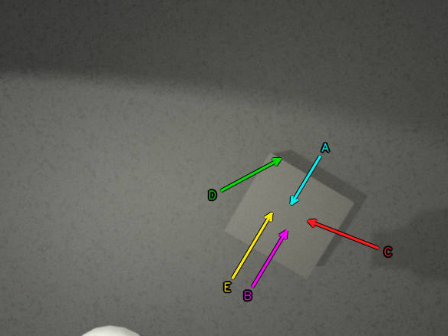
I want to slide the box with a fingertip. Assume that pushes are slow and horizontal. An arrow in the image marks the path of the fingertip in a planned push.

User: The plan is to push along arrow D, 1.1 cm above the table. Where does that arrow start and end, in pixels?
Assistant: From (221, 190) to (279, 159)

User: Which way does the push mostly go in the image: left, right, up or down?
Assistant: right

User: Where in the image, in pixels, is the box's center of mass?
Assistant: (287, 213)

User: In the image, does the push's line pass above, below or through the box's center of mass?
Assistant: Above it

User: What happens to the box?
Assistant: It slides, and turns clockwise by about 25° (seen from above).
